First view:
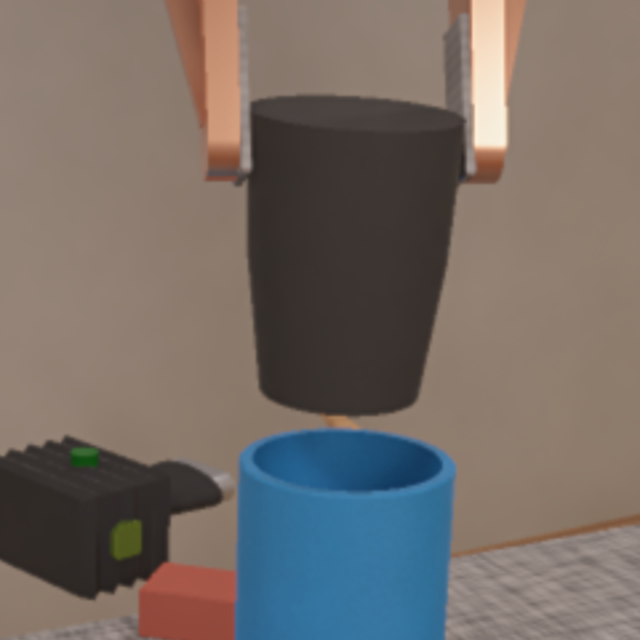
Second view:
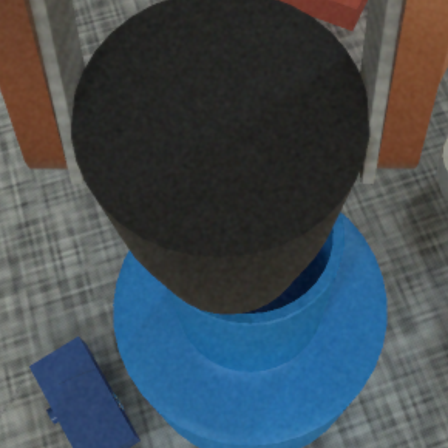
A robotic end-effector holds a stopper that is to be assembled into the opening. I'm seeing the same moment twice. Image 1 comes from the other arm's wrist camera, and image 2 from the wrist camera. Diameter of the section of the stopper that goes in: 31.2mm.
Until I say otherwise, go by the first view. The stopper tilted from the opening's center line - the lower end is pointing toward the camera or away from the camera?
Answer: Away
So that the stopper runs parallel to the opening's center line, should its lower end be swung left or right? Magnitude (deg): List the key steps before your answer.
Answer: Lower end at (338, 390)
30 mm back along its center line: (350, 204)
If it were straight, that would be at (346, 202)
The difference has a component of 4.2 px right
At about 6.52 px/mm, that's 4.2 / 6.52 = 0.6 mm
Its tail end leans asin(0.6 / 30) = 1° that way, so its lower end points left
Answer: Right, 1°
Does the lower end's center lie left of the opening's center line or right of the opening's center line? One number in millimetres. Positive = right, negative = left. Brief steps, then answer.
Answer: Lower end at (338, 390), opening at (347, 459)
Gap along the axis ≈ 14.0 mm
Pushed straight in, it lands at (335, 473)
Its miss has a component of 11.6 px left
Scale that way ≈ 6.11 px/mm
Offset = 11.6 / 6.11 = 1.9 mm
Answer: -1.9
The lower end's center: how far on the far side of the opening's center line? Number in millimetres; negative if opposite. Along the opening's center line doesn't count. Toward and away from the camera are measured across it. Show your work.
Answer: The first view: lower end at (338, 390), opening at (347, 459)
The second view: lower end at (228, 239), opening at (249, 231)
Let g be the gap along the axis, d the offset away from the first view's camera, and s the offset to the right in the first view
s ≈ -1.9 mm
In the first view it looks 11.0 mm out along the axis: 0.95 g + 0.31 d = 11.0
In the second view it looks -1.3 mm out along the axis: 0.36 g + 0.91 d - 0.21 s = -1.3
Solving: g = 14.0 mm, d = -7.4 mm
Answer: -7.4
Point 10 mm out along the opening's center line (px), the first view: (350, 401)
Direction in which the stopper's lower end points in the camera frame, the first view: [-0.06, 0.94, 0.34]
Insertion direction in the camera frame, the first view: [-0.04, 0.95, 0.31]
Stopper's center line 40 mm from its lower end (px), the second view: (221, 130)
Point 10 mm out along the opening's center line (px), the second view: (248, 210)
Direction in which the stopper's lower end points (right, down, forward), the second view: [-0.01, 0.35, 0.94]
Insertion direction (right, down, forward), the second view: [0.00, 0.39, 0.92]
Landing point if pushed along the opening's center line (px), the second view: (230, 265)
